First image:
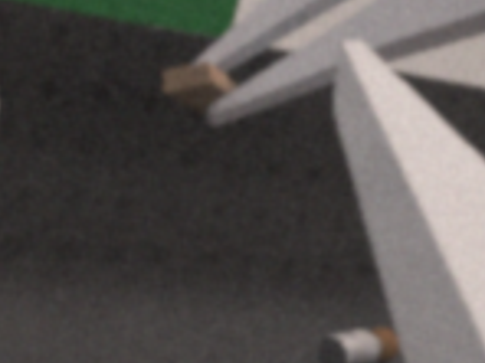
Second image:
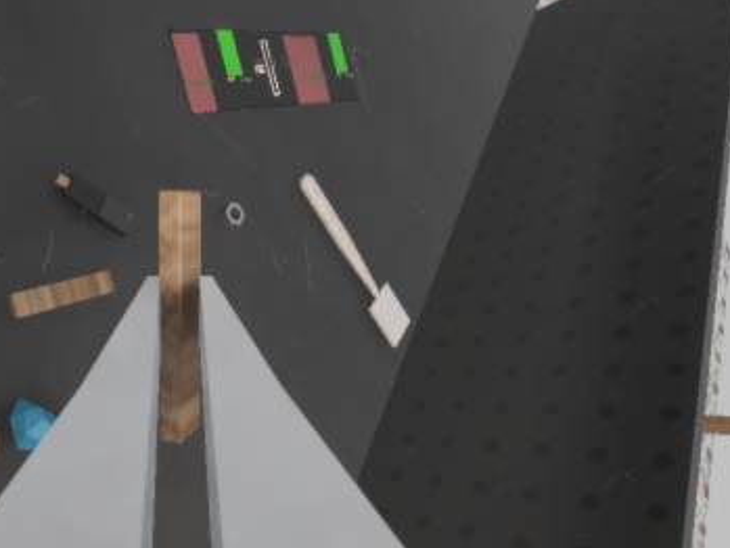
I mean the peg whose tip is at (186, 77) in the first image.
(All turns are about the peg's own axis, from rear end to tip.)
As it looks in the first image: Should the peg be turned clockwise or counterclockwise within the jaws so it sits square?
counterclockwise
